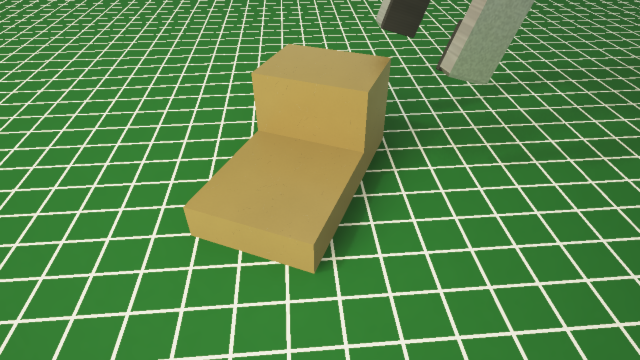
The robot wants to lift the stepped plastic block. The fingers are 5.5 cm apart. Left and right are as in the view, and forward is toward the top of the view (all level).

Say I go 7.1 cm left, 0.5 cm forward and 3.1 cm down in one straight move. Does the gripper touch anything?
Yes
